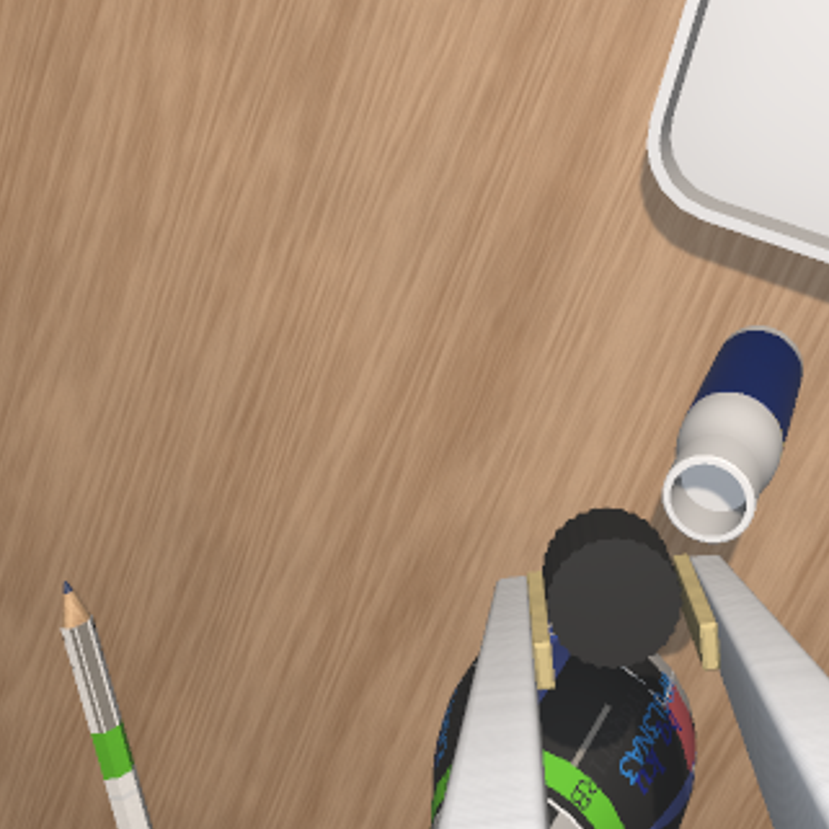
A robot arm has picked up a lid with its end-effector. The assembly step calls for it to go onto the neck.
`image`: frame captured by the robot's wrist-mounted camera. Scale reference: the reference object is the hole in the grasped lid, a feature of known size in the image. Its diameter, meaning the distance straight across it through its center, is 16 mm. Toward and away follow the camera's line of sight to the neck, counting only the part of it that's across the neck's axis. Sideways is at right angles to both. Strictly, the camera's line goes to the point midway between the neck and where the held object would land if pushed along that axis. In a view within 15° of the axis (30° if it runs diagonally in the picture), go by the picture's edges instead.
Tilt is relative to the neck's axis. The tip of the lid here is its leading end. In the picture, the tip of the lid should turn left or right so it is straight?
right
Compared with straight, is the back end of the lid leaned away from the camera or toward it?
Toward the camera
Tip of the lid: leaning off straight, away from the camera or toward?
Away
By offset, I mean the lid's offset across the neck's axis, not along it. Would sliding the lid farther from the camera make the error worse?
Yes
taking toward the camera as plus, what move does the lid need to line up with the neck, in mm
+11.1 mm
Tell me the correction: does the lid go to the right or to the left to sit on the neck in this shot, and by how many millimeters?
To the right, 9.8 millimeters
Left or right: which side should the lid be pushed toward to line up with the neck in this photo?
right
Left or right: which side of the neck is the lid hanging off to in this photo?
left
